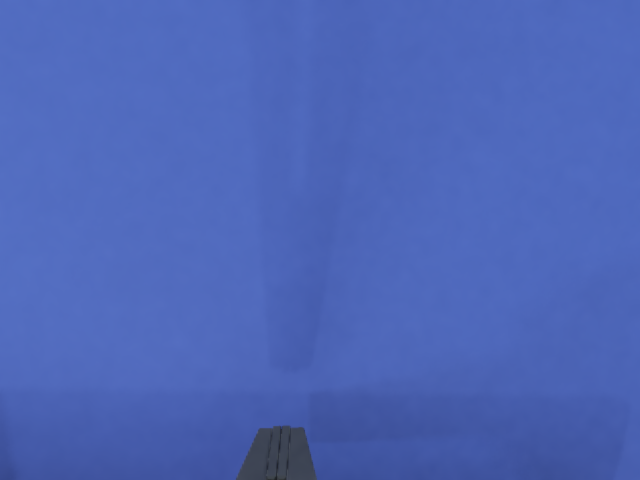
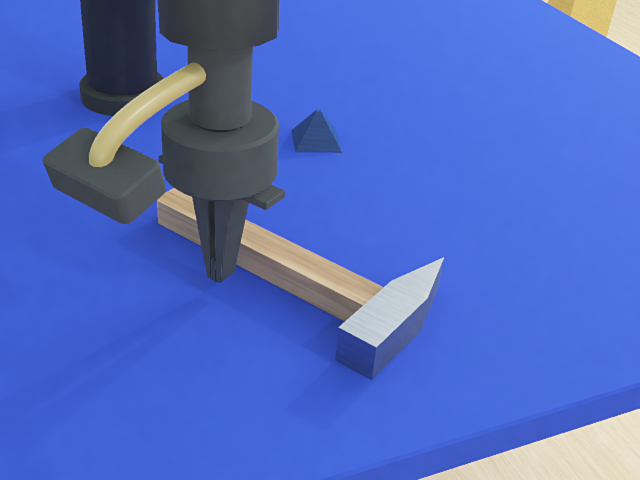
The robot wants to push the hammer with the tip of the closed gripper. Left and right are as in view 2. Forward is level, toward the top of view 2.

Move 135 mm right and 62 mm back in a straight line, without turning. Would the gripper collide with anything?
Yes
